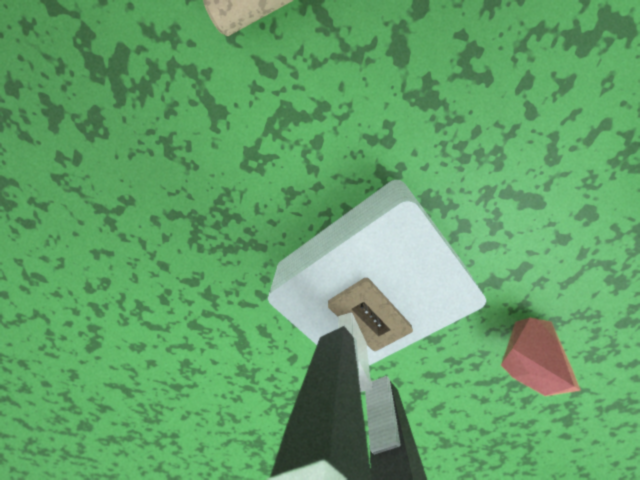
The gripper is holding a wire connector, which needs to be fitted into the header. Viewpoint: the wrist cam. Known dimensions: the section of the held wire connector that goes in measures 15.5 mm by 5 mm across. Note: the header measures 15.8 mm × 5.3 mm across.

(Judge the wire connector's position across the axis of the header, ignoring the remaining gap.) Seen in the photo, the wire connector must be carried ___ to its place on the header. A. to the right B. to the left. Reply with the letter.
A
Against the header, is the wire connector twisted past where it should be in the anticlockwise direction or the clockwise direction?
clockwise
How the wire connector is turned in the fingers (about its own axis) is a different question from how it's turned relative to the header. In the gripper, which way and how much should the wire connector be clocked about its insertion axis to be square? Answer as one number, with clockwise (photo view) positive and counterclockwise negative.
-12°
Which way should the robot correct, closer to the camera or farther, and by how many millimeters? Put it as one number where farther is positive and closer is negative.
-3.9 mm
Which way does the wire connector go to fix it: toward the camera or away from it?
Toward the camera, 3.9 mm.
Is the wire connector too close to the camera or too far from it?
Too far
